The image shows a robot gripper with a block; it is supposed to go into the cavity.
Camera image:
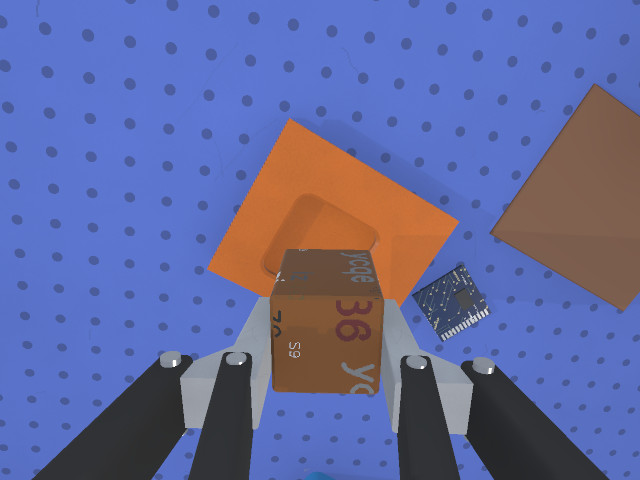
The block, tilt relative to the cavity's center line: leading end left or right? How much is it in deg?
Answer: 6° right
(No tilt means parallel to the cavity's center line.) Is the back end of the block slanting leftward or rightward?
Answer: It slants leftward.
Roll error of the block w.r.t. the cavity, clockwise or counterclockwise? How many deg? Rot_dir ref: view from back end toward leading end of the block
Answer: 30° counterclockwise
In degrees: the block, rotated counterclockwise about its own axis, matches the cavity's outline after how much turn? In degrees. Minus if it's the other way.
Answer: -30
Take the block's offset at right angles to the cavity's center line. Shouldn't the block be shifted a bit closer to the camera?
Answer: Yes
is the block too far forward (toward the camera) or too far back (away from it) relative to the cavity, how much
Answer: too far back, 4.6 mm
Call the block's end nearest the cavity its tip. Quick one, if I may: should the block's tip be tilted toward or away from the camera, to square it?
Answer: Toward
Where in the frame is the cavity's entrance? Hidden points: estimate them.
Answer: x=320, y=252
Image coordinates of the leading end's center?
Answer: x=327, y=288
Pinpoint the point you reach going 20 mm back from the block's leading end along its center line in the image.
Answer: x=326, y=313
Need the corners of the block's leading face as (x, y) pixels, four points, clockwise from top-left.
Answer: x=287, y=250, x=368, y=251, x=364, y=323, x=288, y=322
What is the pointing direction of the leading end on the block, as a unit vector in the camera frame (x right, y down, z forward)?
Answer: [0.02, -0.30, 0.95]
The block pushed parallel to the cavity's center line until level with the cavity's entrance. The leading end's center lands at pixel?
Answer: x=321, y=262
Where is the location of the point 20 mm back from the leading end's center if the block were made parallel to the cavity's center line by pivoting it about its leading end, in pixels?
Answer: x=333, y=314
